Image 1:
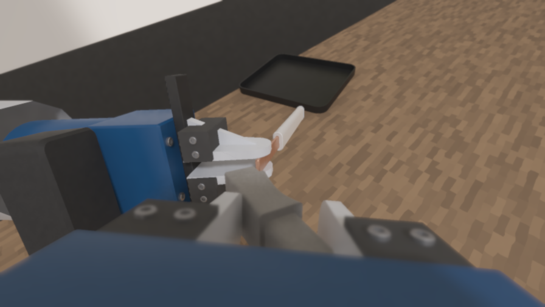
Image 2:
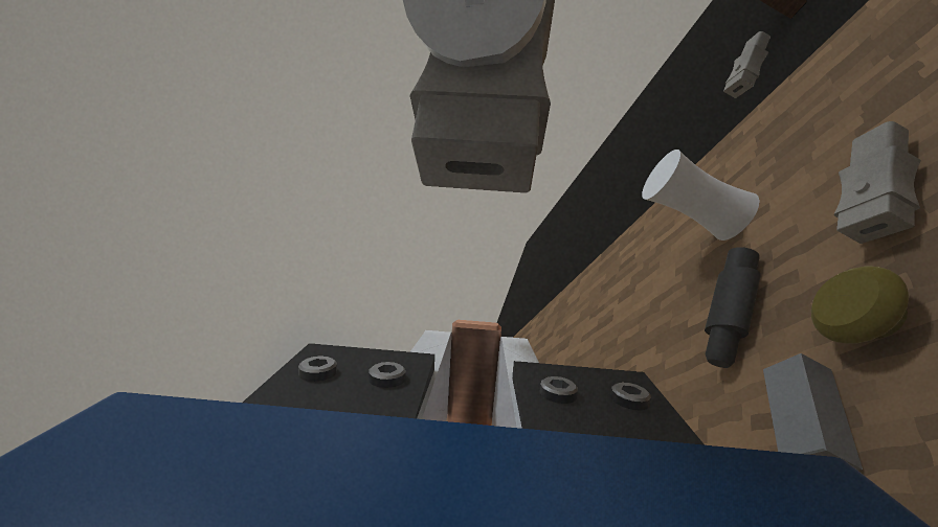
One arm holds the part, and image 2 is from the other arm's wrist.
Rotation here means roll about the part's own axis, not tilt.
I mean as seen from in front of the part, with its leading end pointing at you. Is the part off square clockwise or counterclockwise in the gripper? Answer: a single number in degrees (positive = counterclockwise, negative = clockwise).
-4
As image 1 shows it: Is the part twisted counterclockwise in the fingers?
Yes
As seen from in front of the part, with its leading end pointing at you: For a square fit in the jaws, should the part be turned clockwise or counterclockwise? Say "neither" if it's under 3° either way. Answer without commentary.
Counterclockwise
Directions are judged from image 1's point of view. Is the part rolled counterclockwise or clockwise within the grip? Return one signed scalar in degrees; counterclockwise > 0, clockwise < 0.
+4
